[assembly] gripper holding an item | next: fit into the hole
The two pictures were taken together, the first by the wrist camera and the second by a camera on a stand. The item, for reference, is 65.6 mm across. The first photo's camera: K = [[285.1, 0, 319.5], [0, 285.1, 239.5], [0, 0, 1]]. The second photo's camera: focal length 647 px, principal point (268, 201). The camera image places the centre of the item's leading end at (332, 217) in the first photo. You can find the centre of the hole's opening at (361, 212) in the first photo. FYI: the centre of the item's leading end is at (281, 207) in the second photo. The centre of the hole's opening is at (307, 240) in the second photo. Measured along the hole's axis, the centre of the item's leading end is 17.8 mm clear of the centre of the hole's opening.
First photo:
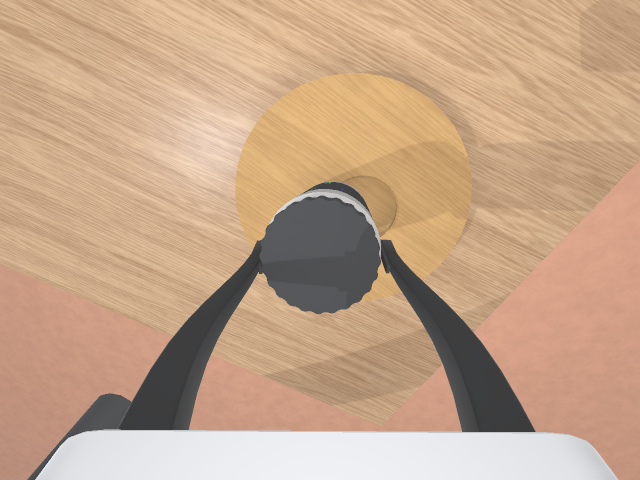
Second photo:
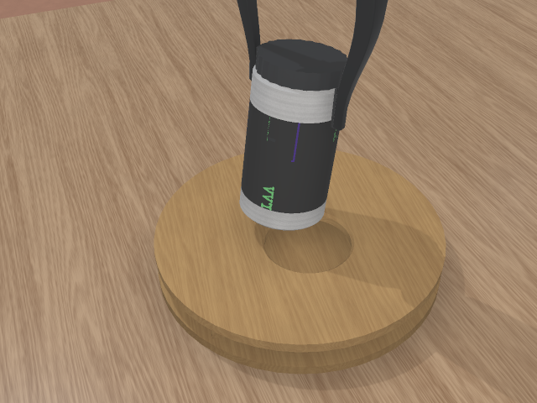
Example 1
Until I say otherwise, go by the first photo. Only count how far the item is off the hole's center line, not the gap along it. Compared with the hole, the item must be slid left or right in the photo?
Right

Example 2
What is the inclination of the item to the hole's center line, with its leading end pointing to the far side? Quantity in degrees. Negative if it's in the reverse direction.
10

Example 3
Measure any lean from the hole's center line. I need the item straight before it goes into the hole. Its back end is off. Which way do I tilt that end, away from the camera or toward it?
Away from the camera.
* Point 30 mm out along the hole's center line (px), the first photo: (362, 223)
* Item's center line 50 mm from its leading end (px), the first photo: (328, 228)
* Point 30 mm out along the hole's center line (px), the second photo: (308, 210)
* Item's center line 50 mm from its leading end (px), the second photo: (289, 150)
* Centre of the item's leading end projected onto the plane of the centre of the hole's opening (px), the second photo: (281, 224)
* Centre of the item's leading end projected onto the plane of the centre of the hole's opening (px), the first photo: (333, 210)

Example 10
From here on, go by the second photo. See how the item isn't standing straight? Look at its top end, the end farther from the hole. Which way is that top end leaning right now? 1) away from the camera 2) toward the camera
1

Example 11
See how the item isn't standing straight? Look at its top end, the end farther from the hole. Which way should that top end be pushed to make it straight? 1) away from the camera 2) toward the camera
2
